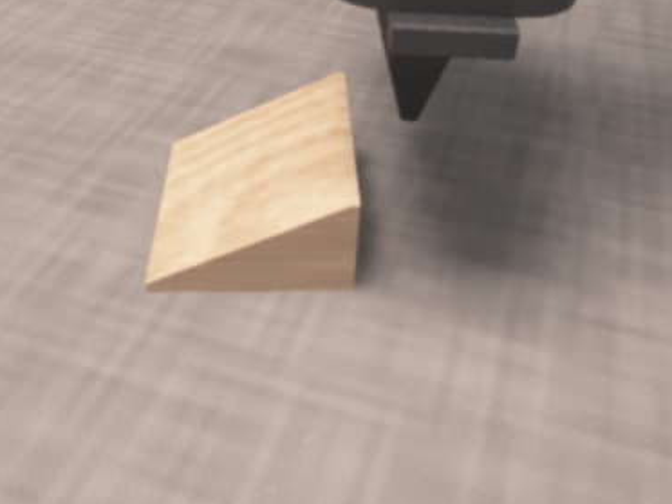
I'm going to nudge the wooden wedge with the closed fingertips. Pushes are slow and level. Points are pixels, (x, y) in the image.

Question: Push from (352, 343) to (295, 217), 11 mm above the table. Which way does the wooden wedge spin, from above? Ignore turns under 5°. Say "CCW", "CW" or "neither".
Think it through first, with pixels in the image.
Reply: In the image, it goes mostly up.
The center of mass is at (279, 186). Projected to the push's height, it's at (278, 182).
The push's line passes through the center of mass.
Pushing up, through the center of mass, slides it with almost no turn.
Answer: neither
